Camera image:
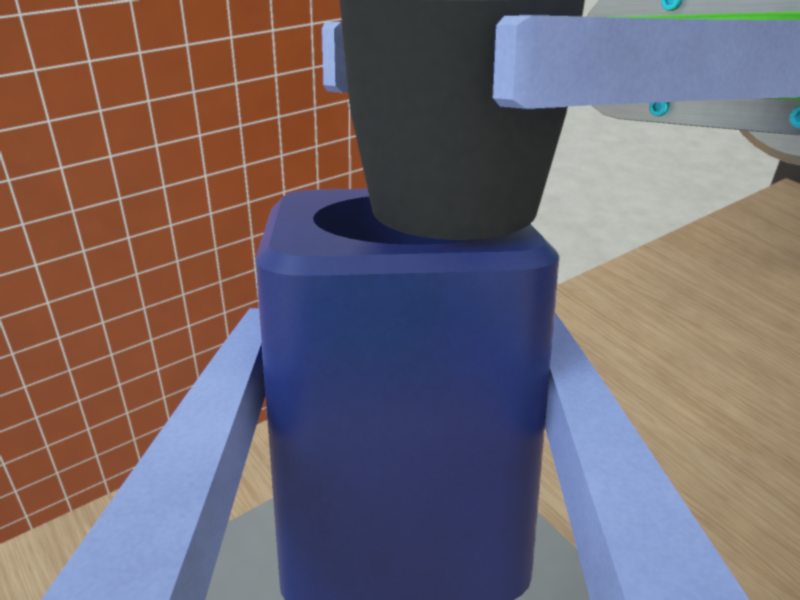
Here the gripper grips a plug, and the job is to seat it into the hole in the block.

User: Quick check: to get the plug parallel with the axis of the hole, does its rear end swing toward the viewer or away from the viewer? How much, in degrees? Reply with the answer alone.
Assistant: 6 deg away
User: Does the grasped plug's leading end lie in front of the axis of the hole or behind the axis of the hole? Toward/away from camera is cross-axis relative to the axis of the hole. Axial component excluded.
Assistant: in front
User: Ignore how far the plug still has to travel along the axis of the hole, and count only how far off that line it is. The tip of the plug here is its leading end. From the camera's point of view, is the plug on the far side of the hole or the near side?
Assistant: The near side
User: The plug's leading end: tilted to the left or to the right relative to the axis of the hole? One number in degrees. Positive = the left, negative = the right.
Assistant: 0
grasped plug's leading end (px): (454, 208)
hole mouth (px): (411, 216)
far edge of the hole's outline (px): (414, 193)
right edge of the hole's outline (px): (510, 217)
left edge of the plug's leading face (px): (372, 207)
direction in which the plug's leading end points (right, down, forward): [0.00, 0.89, 0.46]
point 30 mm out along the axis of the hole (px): (413, 34)
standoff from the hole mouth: 2.7 mm
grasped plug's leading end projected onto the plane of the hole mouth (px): (453, 224)
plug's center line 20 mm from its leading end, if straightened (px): (457, 85)
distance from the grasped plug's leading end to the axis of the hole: 8.8 mm
